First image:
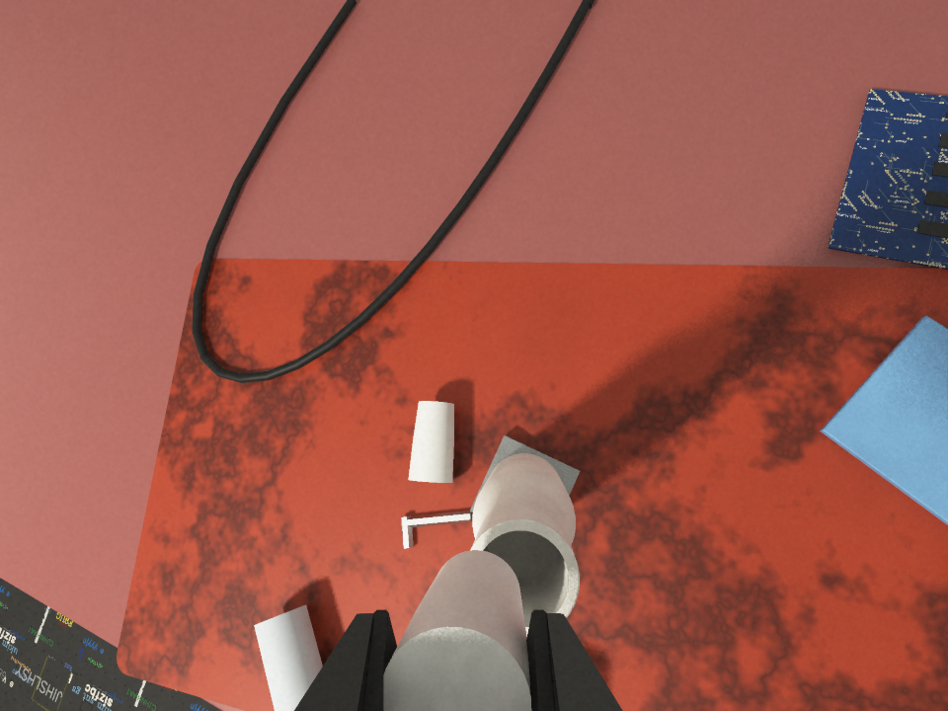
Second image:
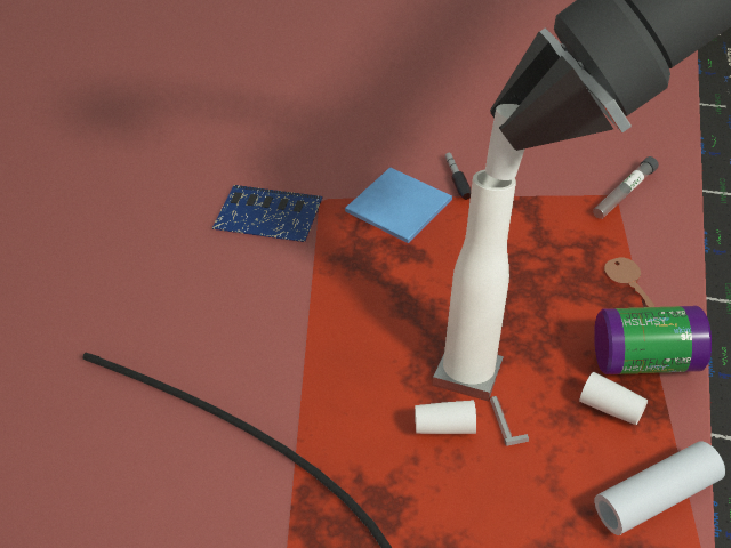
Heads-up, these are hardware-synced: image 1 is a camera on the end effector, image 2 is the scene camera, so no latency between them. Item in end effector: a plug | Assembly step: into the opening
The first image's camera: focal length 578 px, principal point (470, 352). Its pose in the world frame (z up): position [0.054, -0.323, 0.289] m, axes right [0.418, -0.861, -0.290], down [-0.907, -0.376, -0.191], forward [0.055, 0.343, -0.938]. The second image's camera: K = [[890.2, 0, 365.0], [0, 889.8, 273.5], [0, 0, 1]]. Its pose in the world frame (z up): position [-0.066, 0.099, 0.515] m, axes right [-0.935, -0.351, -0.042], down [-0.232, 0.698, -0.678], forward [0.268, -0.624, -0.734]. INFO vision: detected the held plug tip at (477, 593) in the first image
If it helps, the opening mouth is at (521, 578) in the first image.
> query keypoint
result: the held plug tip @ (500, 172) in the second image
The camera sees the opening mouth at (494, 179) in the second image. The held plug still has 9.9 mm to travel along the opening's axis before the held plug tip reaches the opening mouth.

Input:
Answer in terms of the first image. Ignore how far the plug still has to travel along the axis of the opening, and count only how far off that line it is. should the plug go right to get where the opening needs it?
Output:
yes

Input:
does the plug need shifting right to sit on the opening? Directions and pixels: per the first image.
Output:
yes

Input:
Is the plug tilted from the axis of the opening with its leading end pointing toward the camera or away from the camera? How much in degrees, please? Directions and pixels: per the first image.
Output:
Toward, 5°

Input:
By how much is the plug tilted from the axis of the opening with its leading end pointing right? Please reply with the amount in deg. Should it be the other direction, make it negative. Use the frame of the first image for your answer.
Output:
-1

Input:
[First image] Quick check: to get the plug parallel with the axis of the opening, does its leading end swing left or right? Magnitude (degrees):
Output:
Right, 1°

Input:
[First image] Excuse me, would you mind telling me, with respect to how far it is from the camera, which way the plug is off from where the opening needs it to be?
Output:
Too far from the camera

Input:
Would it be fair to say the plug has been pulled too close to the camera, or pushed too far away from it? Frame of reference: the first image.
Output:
pushed
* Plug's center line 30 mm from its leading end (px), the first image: (461, 669)
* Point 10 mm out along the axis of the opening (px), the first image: (521, 591)
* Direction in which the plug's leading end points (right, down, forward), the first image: [0.09, 0.01, 1.00]
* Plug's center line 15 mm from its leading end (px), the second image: (506, 150)
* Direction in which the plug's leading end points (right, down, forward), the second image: [-0.13, 0.81, 0.57]
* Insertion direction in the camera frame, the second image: [-0.03, 0.81, 0.58]
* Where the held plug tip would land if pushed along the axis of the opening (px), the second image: (498, 187)
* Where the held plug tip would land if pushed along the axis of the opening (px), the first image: (480, 580)
